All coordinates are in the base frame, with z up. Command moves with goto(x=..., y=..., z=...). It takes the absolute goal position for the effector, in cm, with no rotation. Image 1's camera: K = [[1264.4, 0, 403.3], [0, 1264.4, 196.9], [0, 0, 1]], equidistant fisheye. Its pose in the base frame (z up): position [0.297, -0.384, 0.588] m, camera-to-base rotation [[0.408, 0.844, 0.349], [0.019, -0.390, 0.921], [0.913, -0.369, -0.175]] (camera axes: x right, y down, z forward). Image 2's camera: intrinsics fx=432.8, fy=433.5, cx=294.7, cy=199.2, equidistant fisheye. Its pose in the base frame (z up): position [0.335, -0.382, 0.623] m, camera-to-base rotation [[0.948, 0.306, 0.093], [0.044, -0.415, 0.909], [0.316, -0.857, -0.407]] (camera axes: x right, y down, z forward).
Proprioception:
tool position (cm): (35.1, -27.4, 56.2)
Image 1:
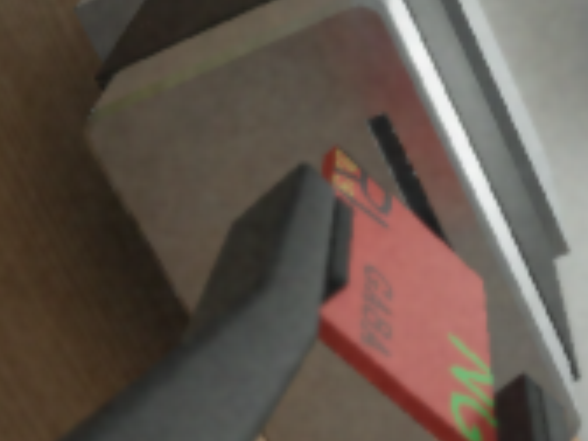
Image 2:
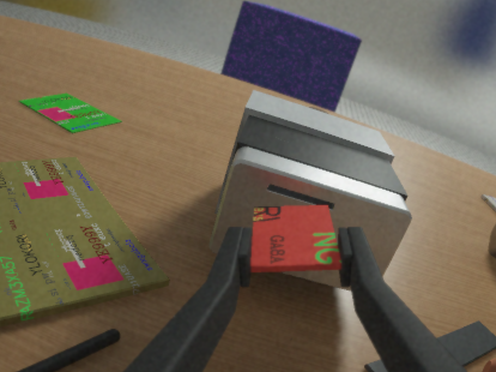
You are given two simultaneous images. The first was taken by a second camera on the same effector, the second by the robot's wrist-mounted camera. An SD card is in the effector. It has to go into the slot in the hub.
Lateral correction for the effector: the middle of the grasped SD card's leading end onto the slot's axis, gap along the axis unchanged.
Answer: goto(x=35.5, y=-27.4, z=56.2)
